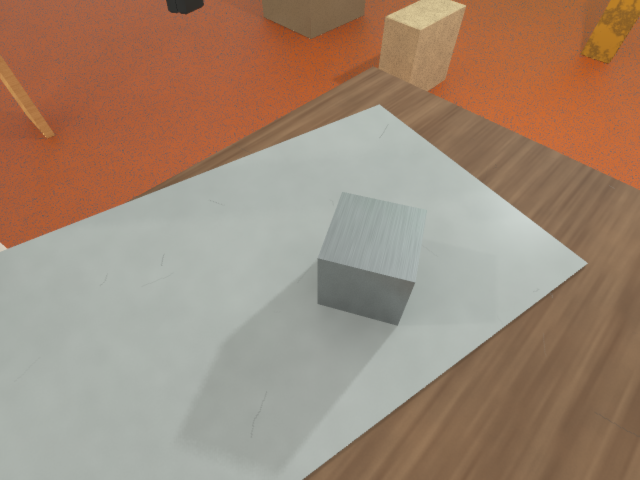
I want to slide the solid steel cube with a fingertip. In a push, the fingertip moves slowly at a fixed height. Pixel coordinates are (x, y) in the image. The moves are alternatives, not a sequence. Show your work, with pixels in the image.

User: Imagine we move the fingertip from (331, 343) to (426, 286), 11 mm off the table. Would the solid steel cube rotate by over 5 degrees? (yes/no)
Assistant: Center of mass: (370, 259)
Looking along the push, its line passes 27 mm right of the center of mass.
Pushing on the right turns it counterclockwise.
Answer: yes

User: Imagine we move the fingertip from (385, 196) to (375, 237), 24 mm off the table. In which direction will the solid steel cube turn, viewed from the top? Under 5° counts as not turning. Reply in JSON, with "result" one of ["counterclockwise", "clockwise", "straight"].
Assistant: Center of mass: (370, 259)
The line of the push goes through the center of mass.
That leaves almost no lever to turn it.
Answer: {"result": "straight"}
